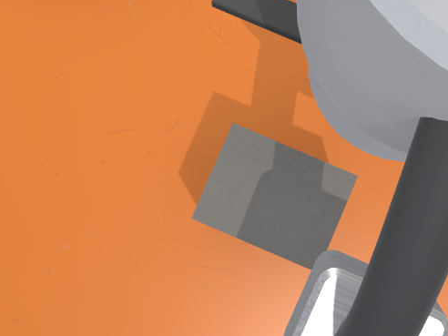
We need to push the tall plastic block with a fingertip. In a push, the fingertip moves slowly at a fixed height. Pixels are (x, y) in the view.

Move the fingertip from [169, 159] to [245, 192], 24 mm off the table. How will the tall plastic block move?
It slides along with almost no turn.
